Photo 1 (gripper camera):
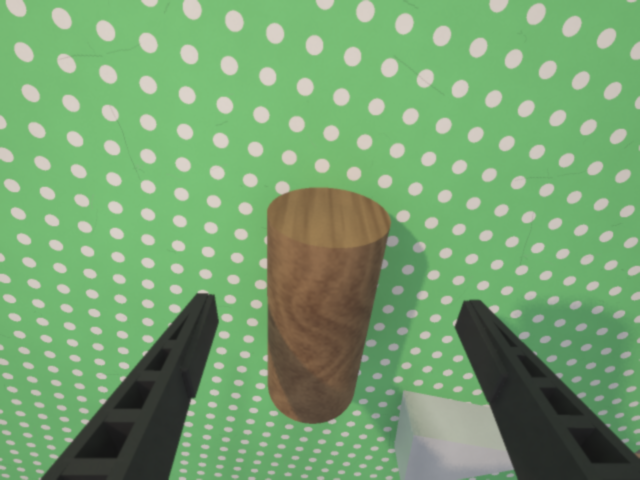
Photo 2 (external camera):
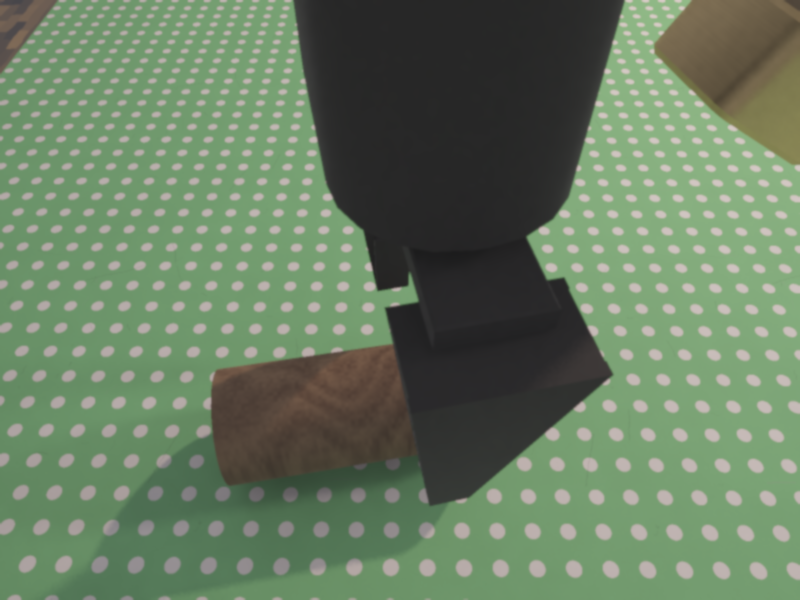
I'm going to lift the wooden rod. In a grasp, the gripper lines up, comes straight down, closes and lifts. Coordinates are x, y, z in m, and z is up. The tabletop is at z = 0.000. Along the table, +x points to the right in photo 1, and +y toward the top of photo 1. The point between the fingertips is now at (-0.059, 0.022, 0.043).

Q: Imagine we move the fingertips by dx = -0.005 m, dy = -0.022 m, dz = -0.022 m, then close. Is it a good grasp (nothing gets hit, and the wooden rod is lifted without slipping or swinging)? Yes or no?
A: Yes

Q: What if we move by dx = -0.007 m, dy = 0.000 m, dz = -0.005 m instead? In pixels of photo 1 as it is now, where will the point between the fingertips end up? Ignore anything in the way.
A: (316, 300)

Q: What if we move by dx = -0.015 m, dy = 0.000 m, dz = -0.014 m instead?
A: (294, 282)

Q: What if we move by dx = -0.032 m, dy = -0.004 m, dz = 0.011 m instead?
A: (230, 348)

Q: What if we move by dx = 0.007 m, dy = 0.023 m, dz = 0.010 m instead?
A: (373, 272)

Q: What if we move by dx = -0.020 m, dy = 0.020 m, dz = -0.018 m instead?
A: (276, 227)

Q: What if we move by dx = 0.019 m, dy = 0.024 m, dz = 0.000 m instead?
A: (411, 246)

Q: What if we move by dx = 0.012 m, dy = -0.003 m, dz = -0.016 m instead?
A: (369, 284)

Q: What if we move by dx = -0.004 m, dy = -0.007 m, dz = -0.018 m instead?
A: (323, 290)
